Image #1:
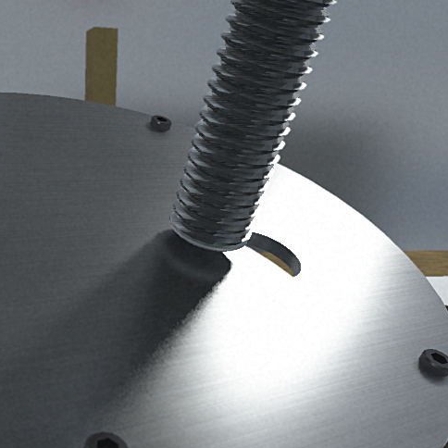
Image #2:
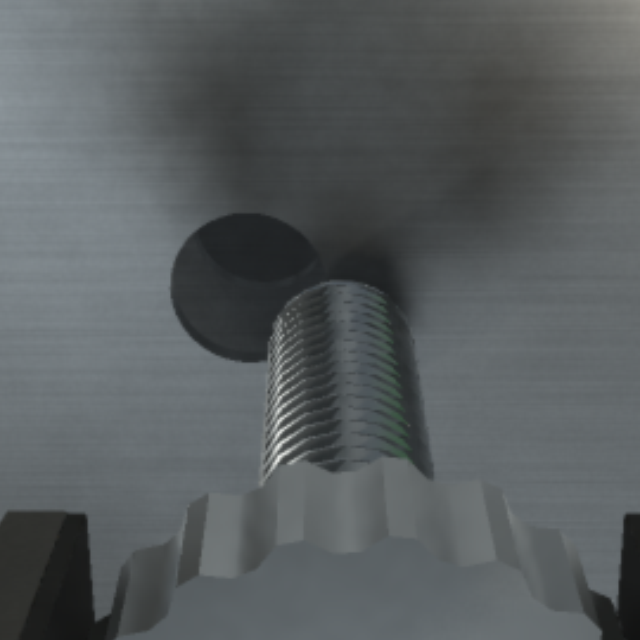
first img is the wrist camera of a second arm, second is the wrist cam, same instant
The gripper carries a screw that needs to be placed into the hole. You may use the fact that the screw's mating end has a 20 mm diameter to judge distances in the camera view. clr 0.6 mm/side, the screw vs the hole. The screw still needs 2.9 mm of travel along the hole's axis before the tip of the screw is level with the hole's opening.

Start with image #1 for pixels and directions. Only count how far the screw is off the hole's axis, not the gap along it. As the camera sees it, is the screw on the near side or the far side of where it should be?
the near side
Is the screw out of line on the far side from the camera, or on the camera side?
On the camera side, 4 mm.
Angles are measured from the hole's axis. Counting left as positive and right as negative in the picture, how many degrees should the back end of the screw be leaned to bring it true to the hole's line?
-2°
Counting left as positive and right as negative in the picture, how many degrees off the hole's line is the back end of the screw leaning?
2°
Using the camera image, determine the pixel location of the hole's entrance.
[260, 253]
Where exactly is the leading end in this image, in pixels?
[208, 231]
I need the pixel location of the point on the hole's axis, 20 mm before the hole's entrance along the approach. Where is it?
[292, 180]
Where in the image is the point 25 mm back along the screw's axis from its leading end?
[240, 131]
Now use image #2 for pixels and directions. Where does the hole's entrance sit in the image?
[248, 289]
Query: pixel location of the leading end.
[341, 346]
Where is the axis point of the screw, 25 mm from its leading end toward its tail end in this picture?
[344, 425]
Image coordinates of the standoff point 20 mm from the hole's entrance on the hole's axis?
[238, 341]
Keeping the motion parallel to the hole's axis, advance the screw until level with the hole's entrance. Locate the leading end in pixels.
[341, 338]
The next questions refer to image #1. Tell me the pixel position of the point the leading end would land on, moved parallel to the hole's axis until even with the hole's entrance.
[204, 241]
